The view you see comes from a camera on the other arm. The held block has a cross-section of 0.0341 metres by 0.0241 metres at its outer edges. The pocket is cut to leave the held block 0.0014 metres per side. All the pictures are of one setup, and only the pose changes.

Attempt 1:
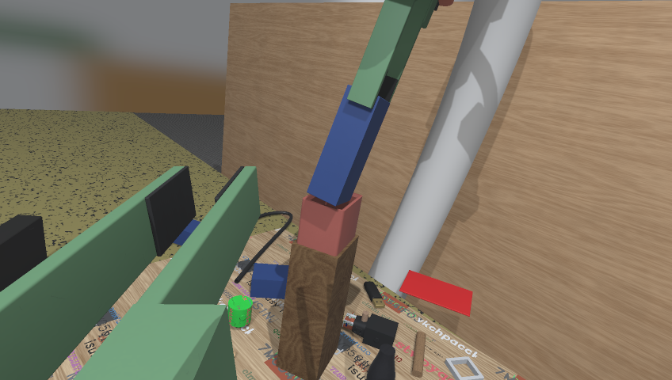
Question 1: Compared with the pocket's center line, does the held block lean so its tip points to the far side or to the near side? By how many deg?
near side, 6 degrees
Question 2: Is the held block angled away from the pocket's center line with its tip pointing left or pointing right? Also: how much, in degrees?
left, 12 degrees
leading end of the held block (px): [329, 196]
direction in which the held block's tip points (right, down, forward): [-0.36, 0.91, 0.22]

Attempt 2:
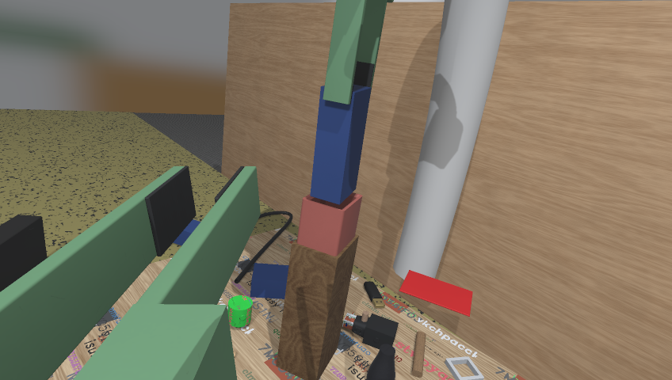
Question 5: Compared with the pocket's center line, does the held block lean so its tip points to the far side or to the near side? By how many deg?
far side, 5 degrees
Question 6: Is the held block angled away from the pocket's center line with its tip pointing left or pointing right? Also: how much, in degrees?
right, 2 degrees
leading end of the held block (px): [333, 192]
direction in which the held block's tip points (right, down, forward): [-0.12, 0.91, 0.41]

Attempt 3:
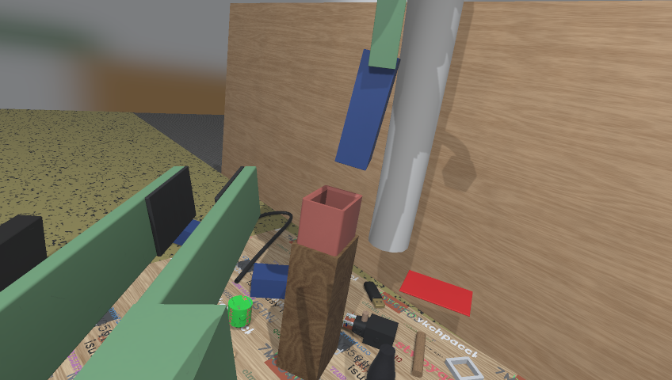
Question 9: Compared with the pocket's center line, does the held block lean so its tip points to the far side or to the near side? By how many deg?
far side, 2 degrees
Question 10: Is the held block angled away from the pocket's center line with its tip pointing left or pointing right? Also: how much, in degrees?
left, 5 degrees
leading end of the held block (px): [353, 160]
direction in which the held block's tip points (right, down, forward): [-0.24, 0.90, 0.35]

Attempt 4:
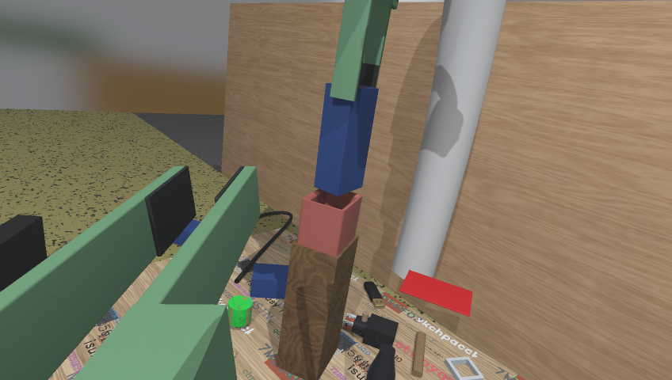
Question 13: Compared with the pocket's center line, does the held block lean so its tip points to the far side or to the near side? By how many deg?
far side, 2 degrees
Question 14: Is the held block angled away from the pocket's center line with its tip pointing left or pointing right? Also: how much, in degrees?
right, 1 degree
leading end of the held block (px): [338, 187]
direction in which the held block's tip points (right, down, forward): [-0.13, 0.92, 0.36]

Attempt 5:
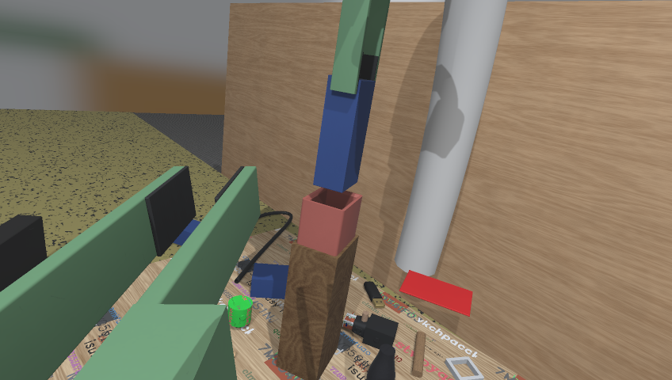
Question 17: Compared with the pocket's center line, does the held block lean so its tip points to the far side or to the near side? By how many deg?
0 degrees
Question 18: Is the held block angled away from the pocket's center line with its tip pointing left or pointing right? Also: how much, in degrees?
0 degrees
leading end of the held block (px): [336, 183]
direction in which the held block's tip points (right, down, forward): [-0.15, 0.93, 0.32]

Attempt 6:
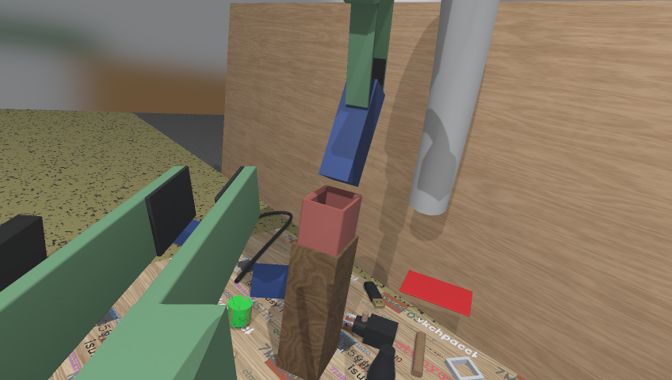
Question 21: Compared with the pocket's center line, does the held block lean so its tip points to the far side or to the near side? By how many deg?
near side, 20 degrees
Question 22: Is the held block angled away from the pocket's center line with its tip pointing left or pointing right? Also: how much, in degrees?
left, 7 degrees
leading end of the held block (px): [339, 180]
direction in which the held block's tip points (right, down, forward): [-0.28, 0.96, -0.01]

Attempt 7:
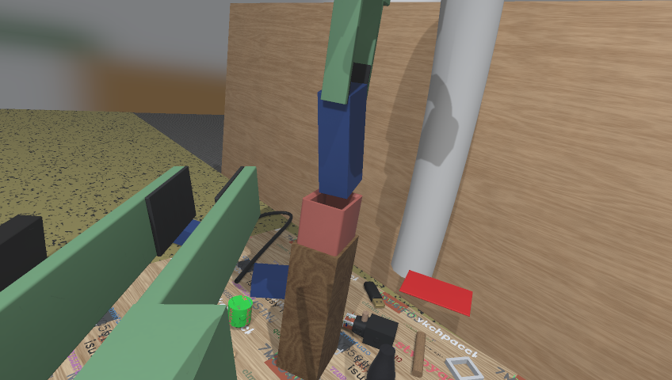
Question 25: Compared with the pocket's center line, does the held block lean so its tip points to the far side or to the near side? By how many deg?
far side, 12 degrees
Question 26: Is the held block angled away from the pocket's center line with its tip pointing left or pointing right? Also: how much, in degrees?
right, 7 degrees
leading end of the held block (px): [341, 186]
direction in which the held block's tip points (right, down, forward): [-0.01, 0.86, 0.51]

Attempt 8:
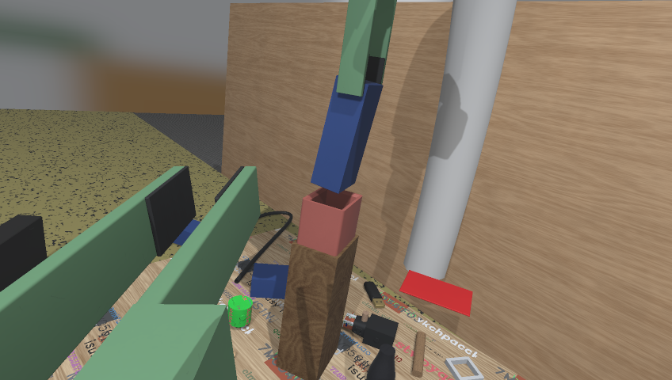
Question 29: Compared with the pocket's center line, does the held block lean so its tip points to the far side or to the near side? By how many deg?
far side, 2 degrees
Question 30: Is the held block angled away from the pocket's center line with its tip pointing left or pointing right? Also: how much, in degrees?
left, 6 degrees
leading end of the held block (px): [333, 183]
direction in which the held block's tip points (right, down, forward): [-0.24, 0.90, 0.36]
